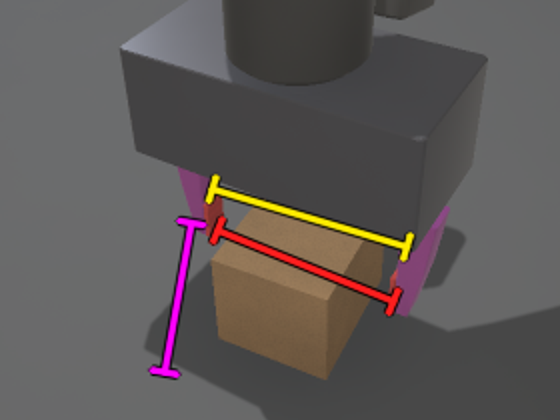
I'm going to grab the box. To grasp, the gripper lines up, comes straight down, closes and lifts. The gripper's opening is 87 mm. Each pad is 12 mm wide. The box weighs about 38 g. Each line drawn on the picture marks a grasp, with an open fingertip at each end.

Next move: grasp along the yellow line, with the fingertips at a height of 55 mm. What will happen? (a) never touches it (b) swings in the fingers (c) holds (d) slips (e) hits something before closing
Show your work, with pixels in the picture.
Open fingertips: [212, 189] and [406, 247]
Way in: clear.
Between the pads: nothing. They close 8 mm short of it.
Answer: a
